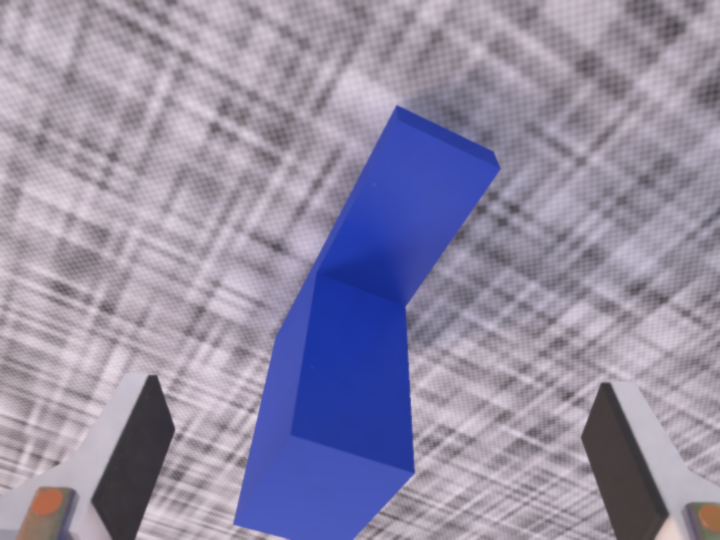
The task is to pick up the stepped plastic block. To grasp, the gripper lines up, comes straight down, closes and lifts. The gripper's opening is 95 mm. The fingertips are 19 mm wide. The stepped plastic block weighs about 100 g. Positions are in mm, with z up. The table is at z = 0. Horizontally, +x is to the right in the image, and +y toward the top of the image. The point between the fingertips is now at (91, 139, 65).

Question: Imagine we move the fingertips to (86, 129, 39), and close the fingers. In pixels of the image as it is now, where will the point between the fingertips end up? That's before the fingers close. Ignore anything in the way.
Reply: (356, 354)

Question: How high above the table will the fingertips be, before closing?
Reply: 39 mm

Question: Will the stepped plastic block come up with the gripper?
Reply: Yes

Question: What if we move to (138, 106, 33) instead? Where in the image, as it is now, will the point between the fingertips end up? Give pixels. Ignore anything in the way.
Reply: (526, 399)

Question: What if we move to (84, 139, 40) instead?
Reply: (346, 331)

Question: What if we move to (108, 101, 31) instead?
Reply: (428, 401)
